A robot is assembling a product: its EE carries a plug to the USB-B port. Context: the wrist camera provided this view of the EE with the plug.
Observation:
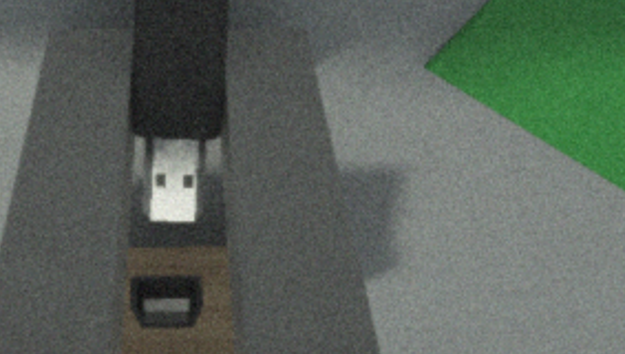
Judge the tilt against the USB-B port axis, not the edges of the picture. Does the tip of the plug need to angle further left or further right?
Further right

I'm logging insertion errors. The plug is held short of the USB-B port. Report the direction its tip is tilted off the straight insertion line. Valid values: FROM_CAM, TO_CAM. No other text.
TO_CAM

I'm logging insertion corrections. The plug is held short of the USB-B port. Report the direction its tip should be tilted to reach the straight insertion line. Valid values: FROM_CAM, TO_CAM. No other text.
FROM_CAM

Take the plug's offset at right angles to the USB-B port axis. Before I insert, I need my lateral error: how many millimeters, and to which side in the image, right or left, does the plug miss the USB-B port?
1 mm, right
